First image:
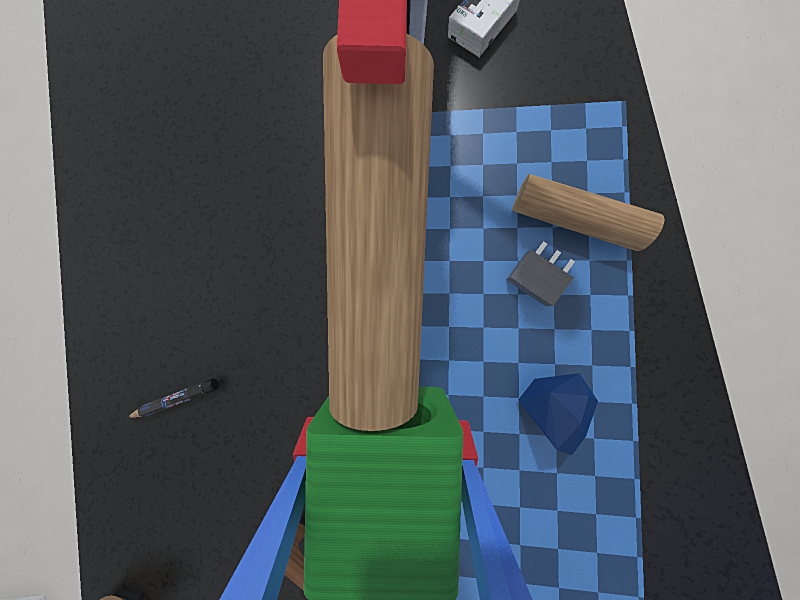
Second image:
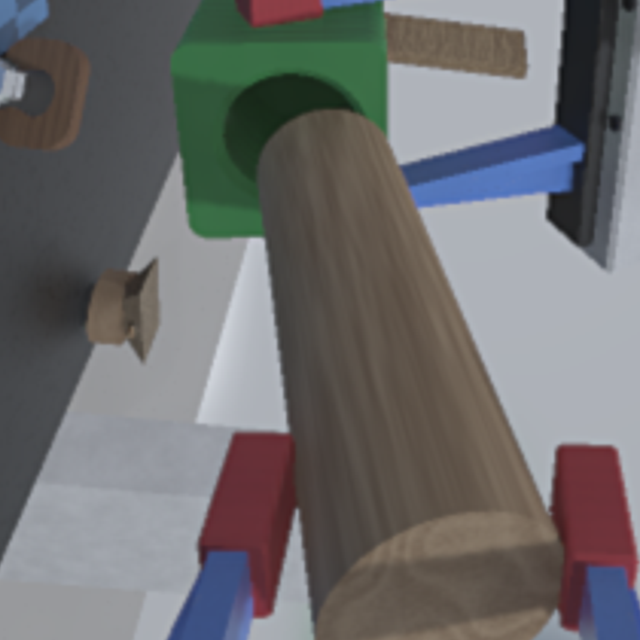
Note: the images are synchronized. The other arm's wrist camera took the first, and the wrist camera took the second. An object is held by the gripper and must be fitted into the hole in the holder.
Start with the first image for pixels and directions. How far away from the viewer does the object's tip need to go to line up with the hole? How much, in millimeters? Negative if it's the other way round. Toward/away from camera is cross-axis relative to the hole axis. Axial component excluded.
6.9

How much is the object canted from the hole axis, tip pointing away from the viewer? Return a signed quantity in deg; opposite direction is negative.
10

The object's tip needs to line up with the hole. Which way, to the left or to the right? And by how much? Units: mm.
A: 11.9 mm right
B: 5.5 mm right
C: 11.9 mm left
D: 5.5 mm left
B

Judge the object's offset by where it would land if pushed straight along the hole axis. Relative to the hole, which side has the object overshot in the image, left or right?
Left
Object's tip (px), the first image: x=374, y=402
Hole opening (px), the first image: x=390, y=406
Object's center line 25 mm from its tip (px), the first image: x=375, y=326
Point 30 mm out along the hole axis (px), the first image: x=392, y=320
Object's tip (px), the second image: x=326, y=171
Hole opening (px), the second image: x=291, y=139
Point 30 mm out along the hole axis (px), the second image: x=278, y=222
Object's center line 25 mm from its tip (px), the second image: x=345, y=241
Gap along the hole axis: 4.2 mm
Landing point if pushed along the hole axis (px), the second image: x=327, y=160
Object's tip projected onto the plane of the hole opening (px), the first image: x=373, y=415
